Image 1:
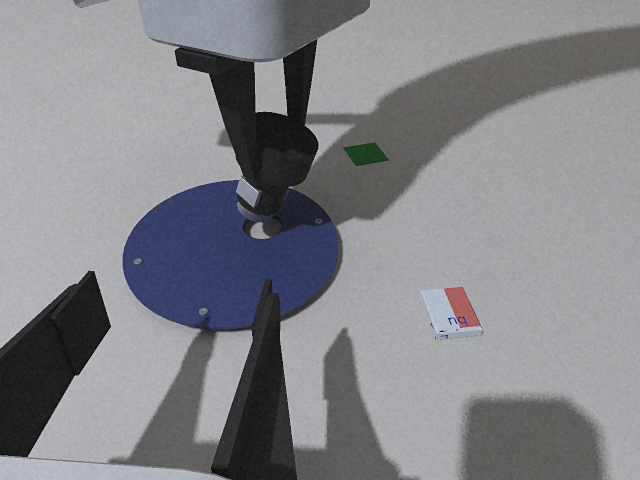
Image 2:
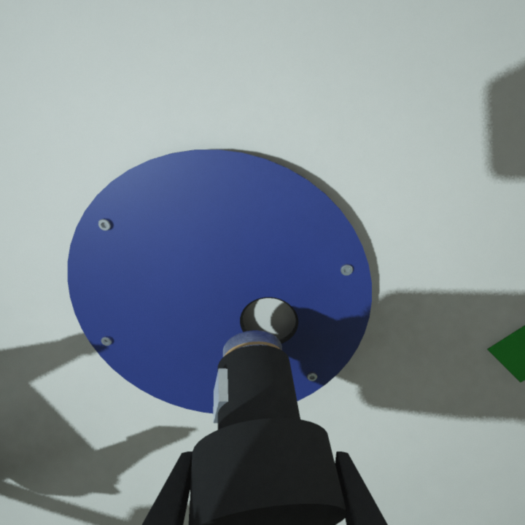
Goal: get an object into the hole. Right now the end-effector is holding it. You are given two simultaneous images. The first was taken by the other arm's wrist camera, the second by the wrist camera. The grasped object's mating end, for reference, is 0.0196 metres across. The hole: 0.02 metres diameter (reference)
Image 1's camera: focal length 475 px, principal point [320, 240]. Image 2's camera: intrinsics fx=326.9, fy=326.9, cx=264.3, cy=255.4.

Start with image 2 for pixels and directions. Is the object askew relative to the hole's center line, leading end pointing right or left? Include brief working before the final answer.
Leading end at [252, 347]
30 mm back along its center line: [261, 444]
If it were straight, that would be at [243, 427]
The difference has a component of 19.3 px right
At about 3.89 px/mm, that's 19.3 / 3.89 = 5.0 mm
Its tail end leans asin(5.0 / 30) = 10° that way, so its leading end points left
Final answer: left

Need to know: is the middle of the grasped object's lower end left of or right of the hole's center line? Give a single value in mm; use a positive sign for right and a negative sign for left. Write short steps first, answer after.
Leading end at [252, 347], hole at [269, 322]
Gap along the axis ≈ 14.6 mm
Pushed straight in, it lands at [255, 321]
Its miss has a component of 13.9 px left
Scale that way ≈ 2.67 px/mm
Offset = 13.9 / 2.67 = 5.2 mm
Final answer: -5.2

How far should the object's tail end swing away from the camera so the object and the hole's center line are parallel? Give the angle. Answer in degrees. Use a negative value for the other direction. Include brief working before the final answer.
If it were straight, the object would be seen about 40° from end-on
It's seen about 56° from end-on
Its tail end leans 56 - 40 = 16° away from the camera, so its leading end points towards the camera
Final answer: -16
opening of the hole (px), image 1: [262, 225]
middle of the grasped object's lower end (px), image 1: [255, 209]
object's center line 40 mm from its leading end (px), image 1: [277, 147]
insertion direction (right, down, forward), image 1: [-0.03, 0.74, 0.68]
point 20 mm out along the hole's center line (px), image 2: [267, 359]
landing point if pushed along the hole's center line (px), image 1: [257, 230]

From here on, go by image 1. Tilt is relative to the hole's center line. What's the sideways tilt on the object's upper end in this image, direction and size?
Right, 18°

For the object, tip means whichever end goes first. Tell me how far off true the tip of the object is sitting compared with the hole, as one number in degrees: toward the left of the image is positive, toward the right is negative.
18°

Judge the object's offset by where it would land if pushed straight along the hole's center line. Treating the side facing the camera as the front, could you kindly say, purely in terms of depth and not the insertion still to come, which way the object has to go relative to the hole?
Toward the back
